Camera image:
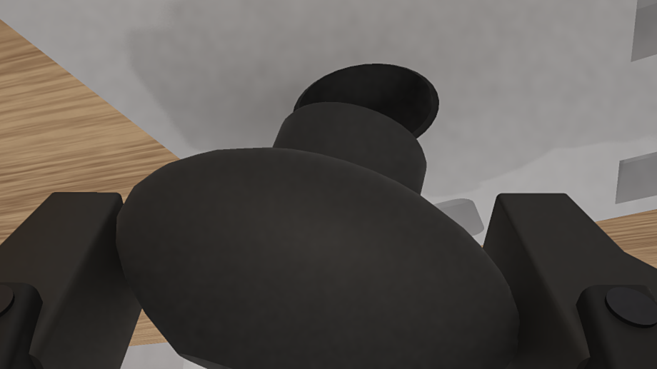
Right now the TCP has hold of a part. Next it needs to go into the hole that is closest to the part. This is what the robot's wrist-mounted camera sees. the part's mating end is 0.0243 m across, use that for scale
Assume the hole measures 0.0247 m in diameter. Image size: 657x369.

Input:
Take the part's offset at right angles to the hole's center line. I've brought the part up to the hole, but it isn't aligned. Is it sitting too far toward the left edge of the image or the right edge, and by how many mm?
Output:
The left edge, 2.7 mm

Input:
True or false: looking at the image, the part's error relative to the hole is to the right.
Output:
False

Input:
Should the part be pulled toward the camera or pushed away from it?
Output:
pushed

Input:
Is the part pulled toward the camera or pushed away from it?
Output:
pulled

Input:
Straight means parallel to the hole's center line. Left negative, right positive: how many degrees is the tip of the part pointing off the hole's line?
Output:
21°

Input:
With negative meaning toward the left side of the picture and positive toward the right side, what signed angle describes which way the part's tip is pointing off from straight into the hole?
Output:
+21°

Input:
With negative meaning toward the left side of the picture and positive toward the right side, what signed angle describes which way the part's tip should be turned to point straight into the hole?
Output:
-21°
